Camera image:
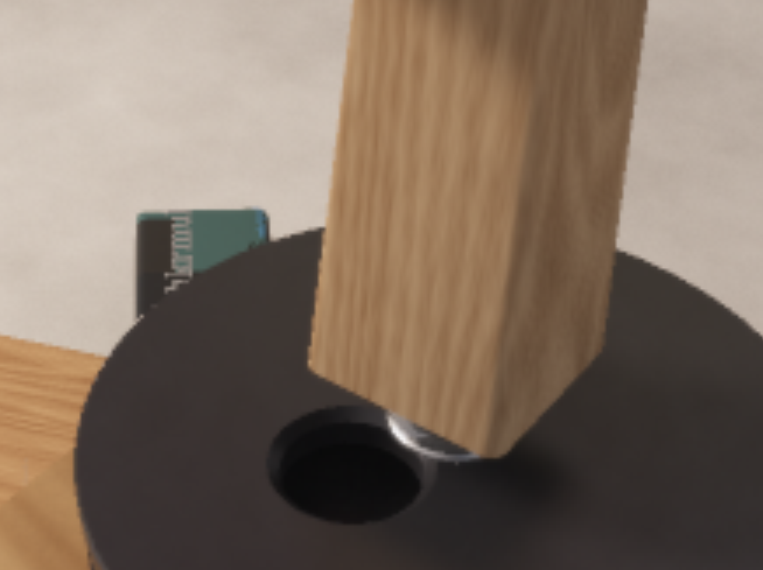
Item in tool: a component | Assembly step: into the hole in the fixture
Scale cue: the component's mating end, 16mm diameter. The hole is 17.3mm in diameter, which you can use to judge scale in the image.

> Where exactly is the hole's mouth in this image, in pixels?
[352, 462]

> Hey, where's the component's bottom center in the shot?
[449, 421]

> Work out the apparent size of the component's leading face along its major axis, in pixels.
118

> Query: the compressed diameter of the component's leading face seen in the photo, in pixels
79

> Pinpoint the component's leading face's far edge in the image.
[451, 383]

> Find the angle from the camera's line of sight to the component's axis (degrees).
49

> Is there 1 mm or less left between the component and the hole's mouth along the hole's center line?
Yes

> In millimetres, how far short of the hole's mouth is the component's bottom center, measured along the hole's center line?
0 mm

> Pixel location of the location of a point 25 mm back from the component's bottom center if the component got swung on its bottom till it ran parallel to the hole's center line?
[468, 247]

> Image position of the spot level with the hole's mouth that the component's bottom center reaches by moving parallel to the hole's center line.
[449, 423]

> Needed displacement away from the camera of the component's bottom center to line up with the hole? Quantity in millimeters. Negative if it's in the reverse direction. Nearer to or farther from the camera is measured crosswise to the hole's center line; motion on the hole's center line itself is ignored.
-8

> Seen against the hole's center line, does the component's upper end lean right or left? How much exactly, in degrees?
1° right
